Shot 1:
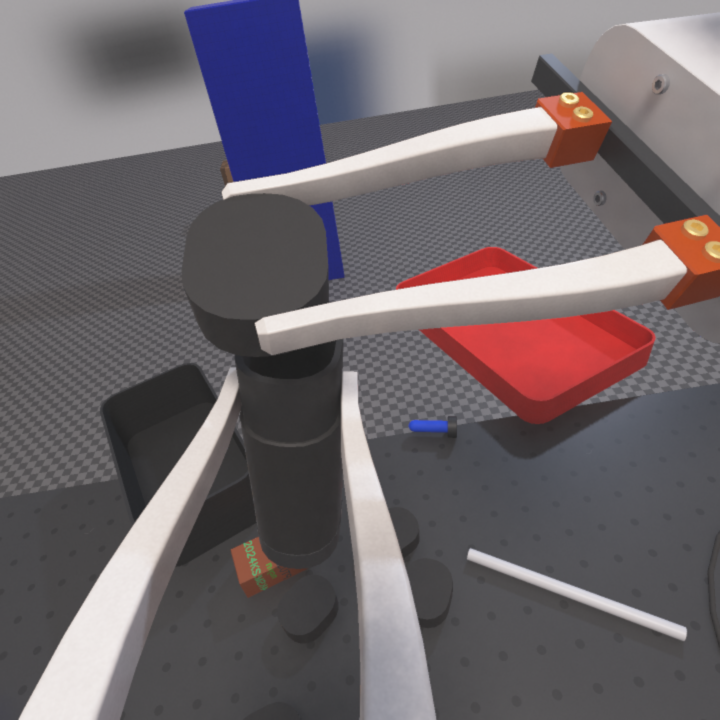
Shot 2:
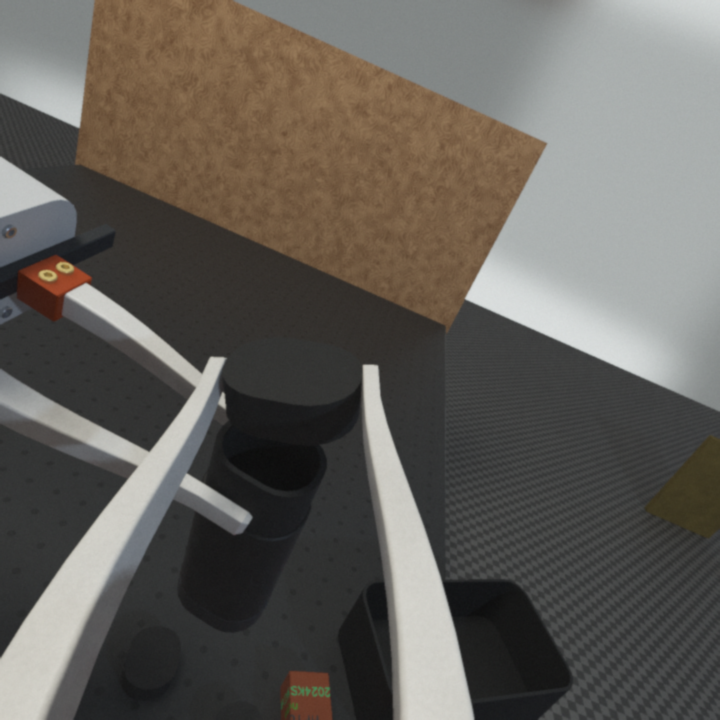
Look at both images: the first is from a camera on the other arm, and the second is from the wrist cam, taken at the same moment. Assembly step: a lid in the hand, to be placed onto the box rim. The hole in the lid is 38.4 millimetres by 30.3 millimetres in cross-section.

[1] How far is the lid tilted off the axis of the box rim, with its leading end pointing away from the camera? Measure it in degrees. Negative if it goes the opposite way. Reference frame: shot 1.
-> 16.0
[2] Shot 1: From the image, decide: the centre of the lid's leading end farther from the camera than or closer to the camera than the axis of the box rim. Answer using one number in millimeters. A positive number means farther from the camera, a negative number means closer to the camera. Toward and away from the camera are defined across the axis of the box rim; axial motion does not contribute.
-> 1
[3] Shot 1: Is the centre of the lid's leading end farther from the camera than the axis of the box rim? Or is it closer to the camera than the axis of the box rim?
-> Farther
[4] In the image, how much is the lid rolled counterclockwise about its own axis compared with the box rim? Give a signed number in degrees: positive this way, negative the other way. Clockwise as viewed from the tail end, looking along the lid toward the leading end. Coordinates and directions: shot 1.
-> 9.7
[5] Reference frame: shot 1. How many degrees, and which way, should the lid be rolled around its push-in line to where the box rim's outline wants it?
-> 9.7° clockwise.
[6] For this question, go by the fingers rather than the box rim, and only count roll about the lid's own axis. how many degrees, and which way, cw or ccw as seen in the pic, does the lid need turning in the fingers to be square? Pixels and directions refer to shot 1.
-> 12.6° ccw
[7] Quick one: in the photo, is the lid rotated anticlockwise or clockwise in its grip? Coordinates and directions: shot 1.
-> It's rotated clockwise in its grip.
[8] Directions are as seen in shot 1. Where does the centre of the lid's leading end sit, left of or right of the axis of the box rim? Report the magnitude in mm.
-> 6 mm left
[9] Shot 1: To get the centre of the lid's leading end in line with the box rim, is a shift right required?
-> Yes
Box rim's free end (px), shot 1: x=291, y=340
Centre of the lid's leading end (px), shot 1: x=264, y=291
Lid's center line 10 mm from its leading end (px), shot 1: x=259, y=264
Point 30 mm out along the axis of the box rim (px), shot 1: x=285, y=245
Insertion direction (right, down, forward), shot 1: [-0.04, 0.76, 0.65]
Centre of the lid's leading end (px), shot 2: x=293, y=406
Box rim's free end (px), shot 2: x=272, y=451
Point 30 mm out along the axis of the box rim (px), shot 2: x=295, y=386
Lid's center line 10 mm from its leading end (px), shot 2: x=293, y=381
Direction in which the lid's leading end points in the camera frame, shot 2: [-0.07, 0.84, 0.54]
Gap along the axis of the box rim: 16 mm
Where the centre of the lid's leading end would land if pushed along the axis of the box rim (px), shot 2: x=282, y=439
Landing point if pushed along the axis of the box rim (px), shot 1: x=268, y=338
